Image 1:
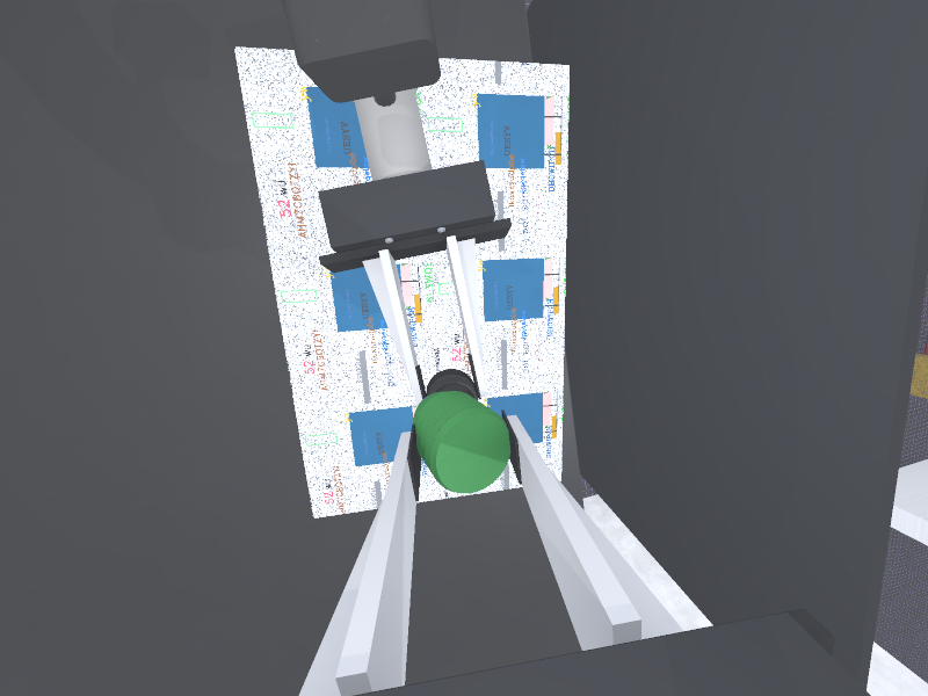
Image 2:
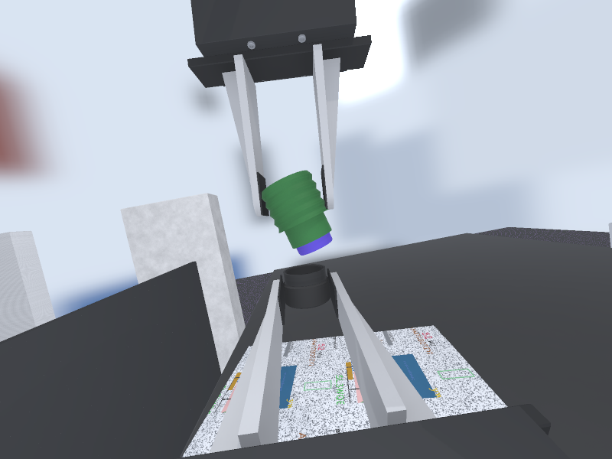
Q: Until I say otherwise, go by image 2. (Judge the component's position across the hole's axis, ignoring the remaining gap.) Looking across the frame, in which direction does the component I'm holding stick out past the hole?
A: To the right.
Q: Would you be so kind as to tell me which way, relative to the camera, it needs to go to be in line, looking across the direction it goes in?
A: Away from the camera
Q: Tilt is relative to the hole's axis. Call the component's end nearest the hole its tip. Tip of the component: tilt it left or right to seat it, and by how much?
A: Left by 19°
